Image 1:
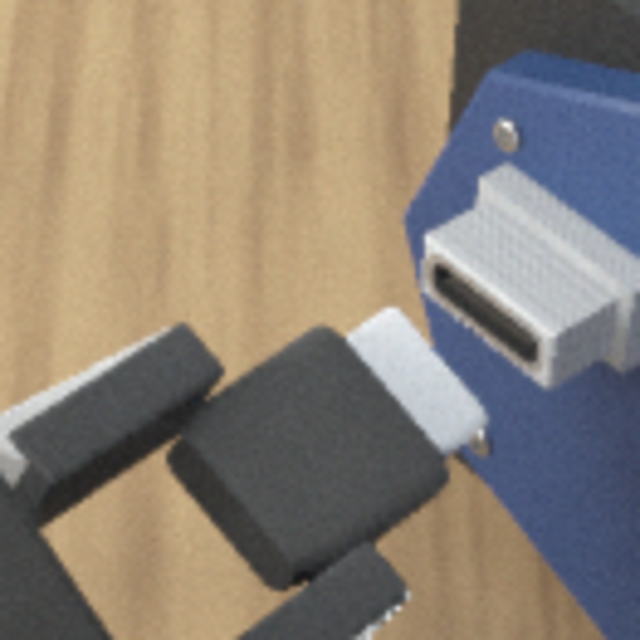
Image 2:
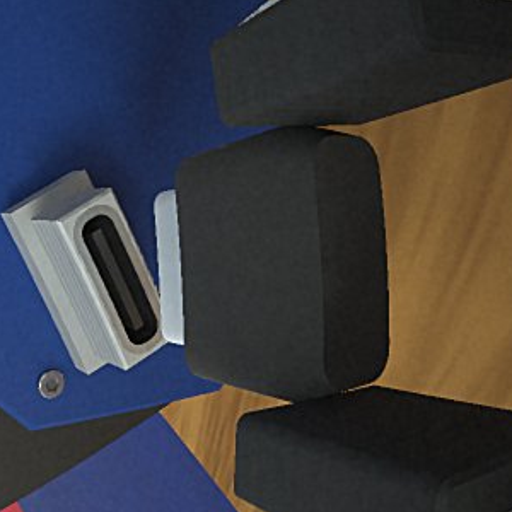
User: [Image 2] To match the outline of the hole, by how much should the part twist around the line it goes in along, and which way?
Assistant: Anticlockwise, 26°.

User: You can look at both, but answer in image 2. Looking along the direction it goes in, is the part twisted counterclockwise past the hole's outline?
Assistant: No.

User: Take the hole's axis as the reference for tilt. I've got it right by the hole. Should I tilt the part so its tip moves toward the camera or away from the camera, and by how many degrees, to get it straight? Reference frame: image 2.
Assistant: Tip toward the camera, 4°

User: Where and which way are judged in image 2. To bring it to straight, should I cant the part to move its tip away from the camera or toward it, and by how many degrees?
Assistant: Tip toward the camera, 4°

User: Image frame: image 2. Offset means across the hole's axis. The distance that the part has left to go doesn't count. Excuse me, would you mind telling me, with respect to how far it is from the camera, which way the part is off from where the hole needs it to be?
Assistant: Too far from the camera

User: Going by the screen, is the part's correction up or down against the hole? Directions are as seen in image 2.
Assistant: The correction is down on the screen.

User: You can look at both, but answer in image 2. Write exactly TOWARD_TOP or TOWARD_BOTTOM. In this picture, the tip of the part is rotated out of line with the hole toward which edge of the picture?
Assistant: TOWARD_BOTTOM

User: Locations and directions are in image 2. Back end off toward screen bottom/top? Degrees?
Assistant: Toward screen top, 4°

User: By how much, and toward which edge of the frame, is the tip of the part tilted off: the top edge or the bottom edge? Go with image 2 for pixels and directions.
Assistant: 4° toward the bottom edge
